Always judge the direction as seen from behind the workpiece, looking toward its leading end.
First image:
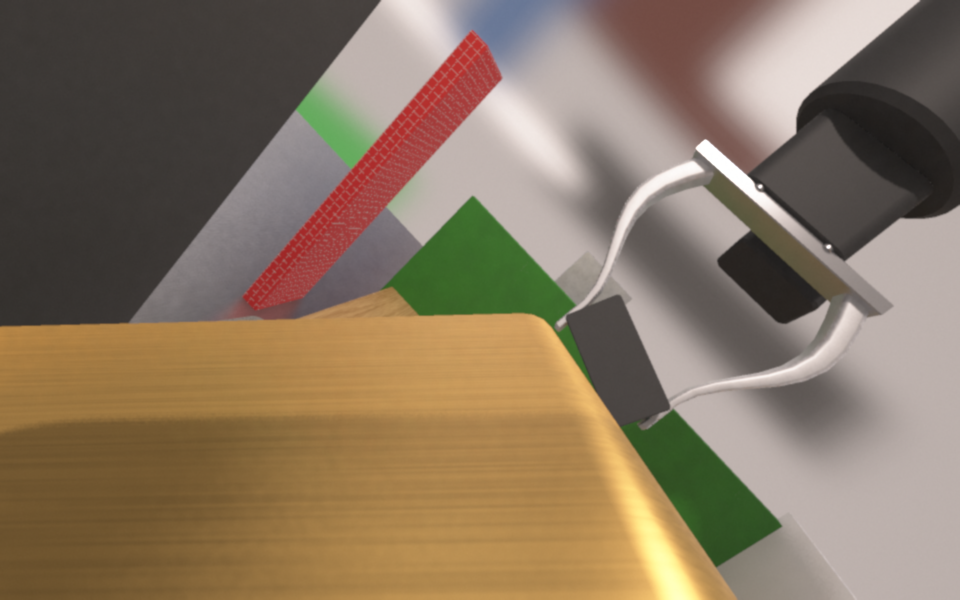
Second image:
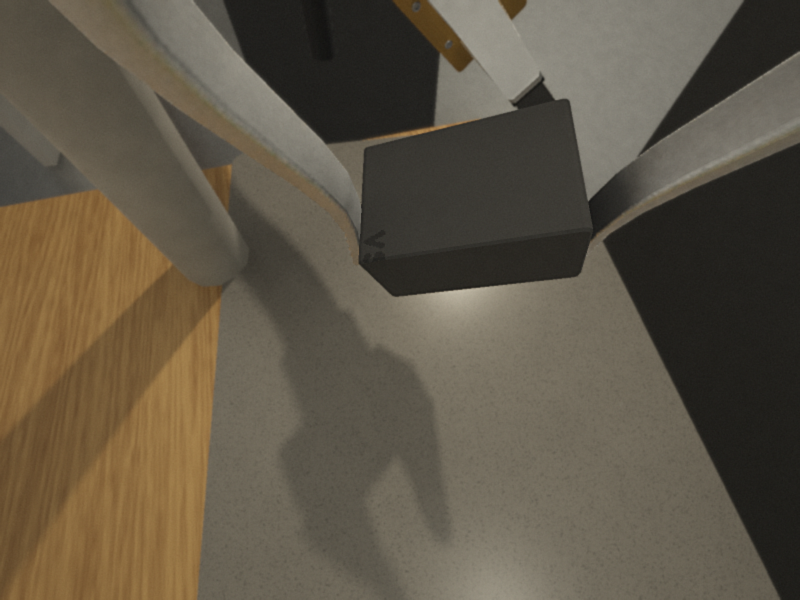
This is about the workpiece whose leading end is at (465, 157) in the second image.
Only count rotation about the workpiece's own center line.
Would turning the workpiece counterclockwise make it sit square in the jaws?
no
